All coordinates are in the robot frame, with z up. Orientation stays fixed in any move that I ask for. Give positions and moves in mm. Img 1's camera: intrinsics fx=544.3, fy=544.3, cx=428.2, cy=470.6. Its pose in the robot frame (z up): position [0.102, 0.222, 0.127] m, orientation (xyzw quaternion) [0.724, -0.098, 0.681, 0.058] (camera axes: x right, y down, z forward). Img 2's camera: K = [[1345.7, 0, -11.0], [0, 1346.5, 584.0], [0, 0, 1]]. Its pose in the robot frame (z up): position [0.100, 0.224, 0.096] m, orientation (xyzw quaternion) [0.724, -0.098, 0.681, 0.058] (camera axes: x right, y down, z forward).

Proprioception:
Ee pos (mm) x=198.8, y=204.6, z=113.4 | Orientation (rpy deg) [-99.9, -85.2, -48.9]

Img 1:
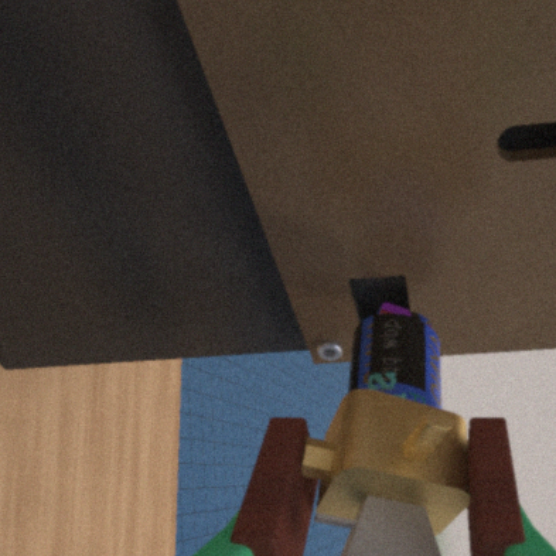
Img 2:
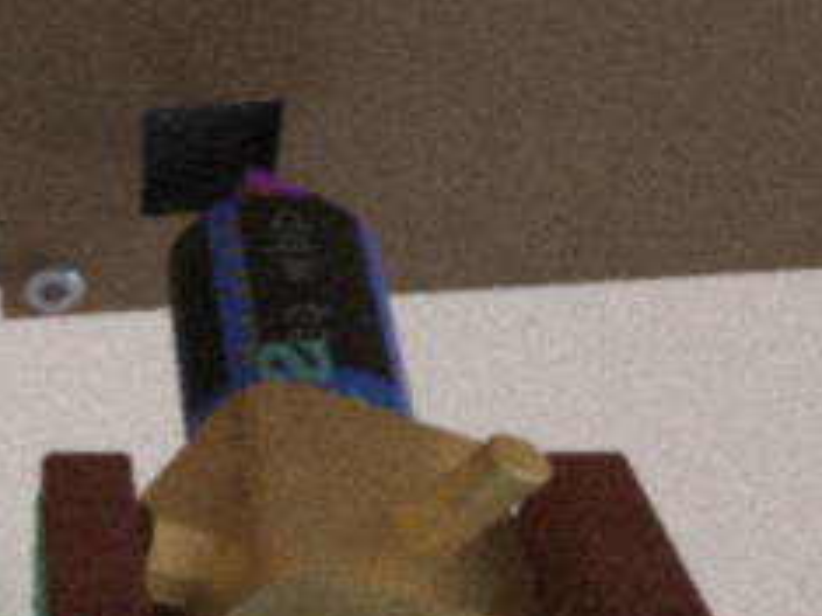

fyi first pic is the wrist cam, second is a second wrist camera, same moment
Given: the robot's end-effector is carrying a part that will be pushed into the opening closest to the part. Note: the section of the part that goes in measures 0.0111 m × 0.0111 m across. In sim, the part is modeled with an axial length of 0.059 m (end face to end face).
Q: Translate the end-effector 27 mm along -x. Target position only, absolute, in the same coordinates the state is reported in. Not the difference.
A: x=171.8, y=204.6, z=113.4

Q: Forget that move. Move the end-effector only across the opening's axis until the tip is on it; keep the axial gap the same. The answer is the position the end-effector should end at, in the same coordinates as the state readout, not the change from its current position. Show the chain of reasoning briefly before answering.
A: Now at x=198.8, y=204.6, z=113.4
Move by x=-0.1, y=0.1, z=-3.9
x: 198.8 - 0.1 = 198.7
y: 204.6 + 0.1 = 204.7
z: 113.4 - 3.9 = 109.5
So: x=198.7, y=204.7, z=109.5
